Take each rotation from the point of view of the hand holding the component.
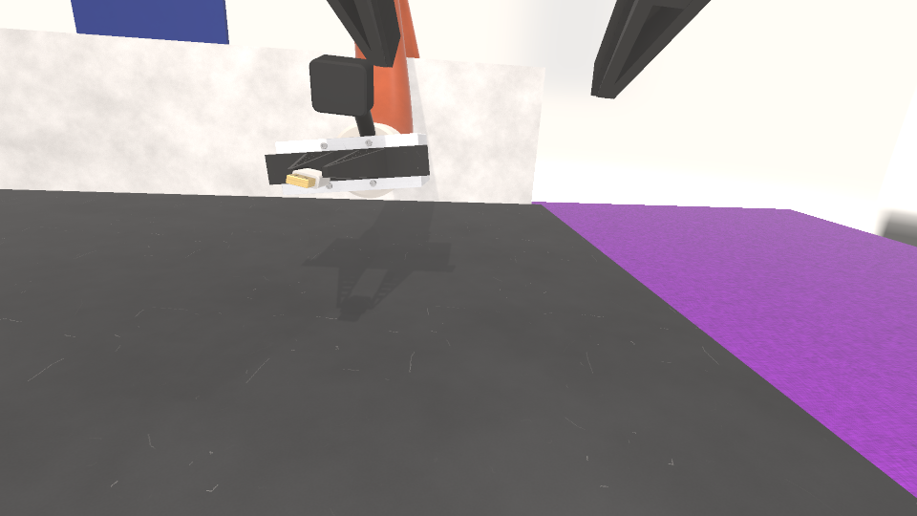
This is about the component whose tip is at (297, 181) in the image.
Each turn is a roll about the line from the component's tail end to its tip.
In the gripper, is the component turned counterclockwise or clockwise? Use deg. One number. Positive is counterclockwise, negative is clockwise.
+17
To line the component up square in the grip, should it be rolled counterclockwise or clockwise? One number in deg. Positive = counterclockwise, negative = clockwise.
-17
